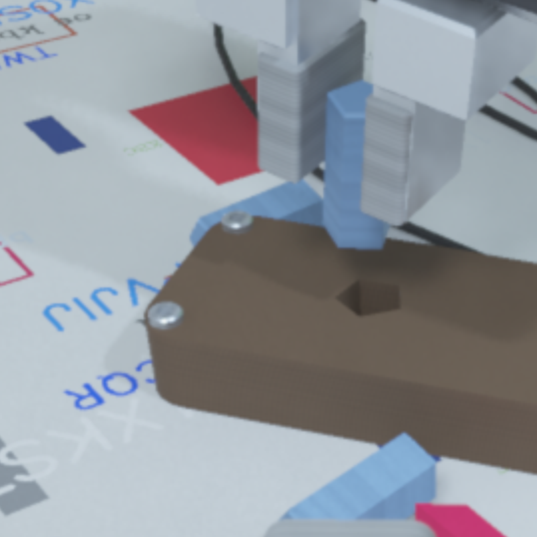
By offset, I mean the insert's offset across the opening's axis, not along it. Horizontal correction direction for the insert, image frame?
right
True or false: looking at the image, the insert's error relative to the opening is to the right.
False
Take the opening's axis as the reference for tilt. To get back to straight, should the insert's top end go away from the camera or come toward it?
Away
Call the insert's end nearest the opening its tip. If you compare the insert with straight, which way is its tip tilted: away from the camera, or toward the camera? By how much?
Away from the camera, 4.9 degrees
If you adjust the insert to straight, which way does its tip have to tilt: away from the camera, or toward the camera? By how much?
Toward the camera, 4.9 degrees
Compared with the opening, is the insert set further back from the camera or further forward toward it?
Further back
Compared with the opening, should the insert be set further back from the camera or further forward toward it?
Further forward
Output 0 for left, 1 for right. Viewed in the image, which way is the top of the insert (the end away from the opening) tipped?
1
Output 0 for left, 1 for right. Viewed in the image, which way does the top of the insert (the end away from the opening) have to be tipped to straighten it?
0
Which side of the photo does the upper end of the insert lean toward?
The right.
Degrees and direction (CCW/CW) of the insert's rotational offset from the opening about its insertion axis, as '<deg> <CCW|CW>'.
12.9 CW
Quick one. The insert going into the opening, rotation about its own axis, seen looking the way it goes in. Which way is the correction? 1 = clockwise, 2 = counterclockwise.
2
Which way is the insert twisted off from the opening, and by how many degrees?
Clockwise, 12.9°
